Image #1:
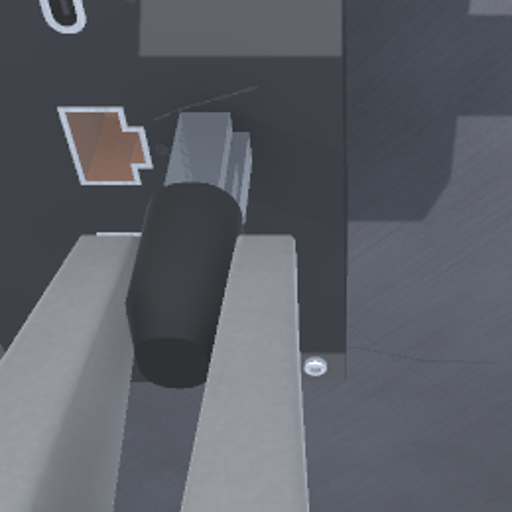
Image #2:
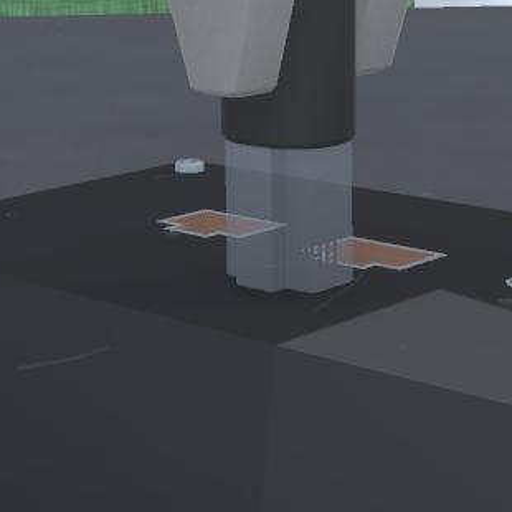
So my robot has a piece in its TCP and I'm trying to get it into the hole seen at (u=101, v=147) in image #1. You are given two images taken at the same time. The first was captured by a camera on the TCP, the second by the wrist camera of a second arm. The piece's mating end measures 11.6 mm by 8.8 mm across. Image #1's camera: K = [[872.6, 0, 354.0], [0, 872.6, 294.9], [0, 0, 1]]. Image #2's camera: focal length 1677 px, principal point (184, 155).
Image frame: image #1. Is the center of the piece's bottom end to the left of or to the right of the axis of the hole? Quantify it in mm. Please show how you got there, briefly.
Tip at (210, 145), hole at (101, 147)
Gap along the axis ≈ 0.2 mm
Pushed straight in, it lands at (210, 144)
Its miss has a component of 105.9 px to the right
Scale that way ≈ 7.49 px/mm
Offset = 105.9 / 7.49 = 14.1 mm
Final answer: 14.1 mm right

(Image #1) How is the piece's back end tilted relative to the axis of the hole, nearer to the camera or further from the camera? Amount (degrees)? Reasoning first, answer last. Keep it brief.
Tip at (210, 145)
30 mm back along its center line: (182, 311)
If it were straight, that would be at (181, 311)
The difference has a component of 0.2 px nearer to the camera
At about 5.58 px/mm, that's 0.2 / 5.58 = 0.0 mm
Its back end leans asin(0.0 / 30) = 0° that way
Final answer: 0°

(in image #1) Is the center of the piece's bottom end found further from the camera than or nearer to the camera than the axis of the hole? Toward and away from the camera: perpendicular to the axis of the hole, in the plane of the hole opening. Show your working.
Image #1: tip at (210, 145), hole at (101, 147)
Image #2: tip at (289, 279), hole at (374, 252)
Let g be the gap along the axis, d the offset away from image #1's camera, and s the offset to the right in image #1
s ≈ 14.1 mm
In image #1 it looks -5.0 mm out along the axis: 0.66 g + 0.74 d - 0.06 s = -5.0
In image #2 it looks -2.8 mm out along the axis: 0.97 g + 0.2 d - 0.13 s = -2.8
Solving: g = 0.2 mm, d = -5.8 mm
Final answer: nearer
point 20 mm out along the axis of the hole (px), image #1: (69, 251)
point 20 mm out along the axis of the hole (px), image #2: (374, 75)
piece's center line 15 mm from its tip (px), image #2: (287, 138)
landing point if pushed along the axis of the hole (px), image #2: (289, 280)
